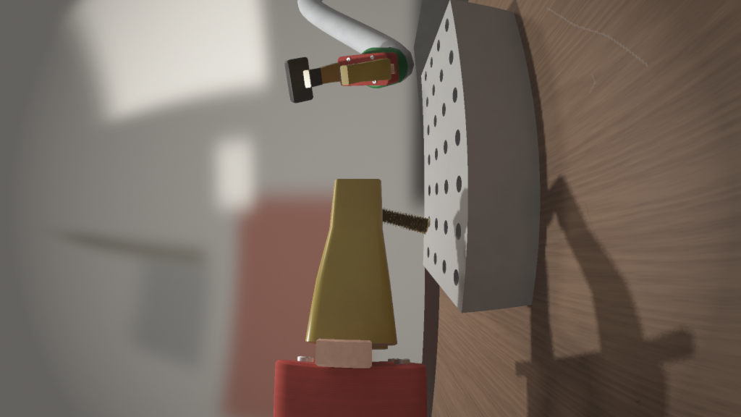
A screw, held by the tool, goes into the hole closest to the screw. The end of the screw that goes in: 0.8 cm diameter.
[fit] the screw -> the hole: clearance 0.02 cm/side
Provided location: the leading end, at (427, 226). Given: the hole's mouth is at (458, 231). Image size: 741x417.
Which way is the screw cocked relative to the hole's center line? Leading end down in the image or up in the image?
down

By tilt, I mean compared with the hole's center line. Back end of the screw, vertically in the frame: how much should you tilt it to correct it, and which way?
14°, down

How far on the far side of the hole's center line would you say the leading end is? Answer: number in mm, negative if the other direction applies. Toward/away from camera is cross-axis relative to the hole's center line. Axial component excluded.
-5

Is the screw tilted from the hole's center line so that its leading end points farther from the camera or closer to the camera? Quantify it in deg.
closer, 3 deg
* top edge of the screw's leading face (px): (429, 218)
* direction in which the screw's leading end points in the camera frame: [0.97, 0.24, -0.08]
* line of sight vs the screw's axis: 82 deg
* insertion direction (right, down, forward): [1.00, 0.01, -0.01]
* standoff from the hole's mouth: 16 mm
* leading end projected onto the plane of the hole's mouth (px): (461, 226)
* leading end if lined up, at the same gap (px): (425, 231)
